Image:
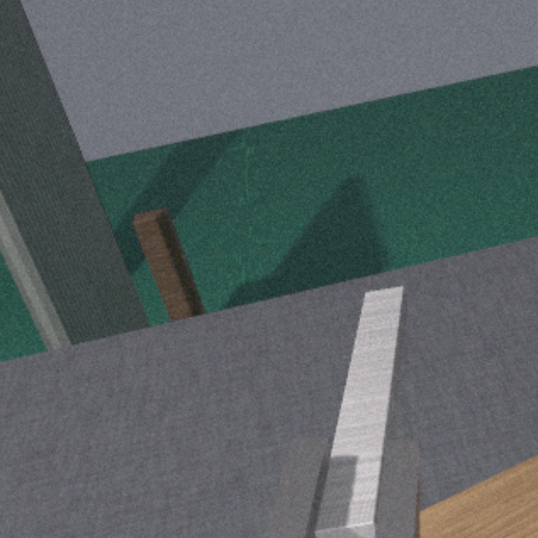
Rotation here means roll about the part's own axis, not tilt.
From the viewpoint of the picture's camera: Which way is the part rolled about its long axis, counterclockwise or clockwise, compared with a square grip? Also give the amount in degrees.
counterclockwise, 13°
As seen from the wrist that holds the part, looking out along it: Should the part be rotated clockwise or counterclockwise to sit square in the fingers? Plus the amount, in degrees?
clockwise, 13°
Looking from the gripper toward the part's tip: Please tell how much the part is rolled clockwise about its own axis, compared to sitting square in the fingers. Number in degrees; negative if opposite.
-13
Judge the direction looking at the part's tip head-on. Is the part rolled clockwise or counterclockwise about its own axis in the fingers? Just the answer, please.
clockwise
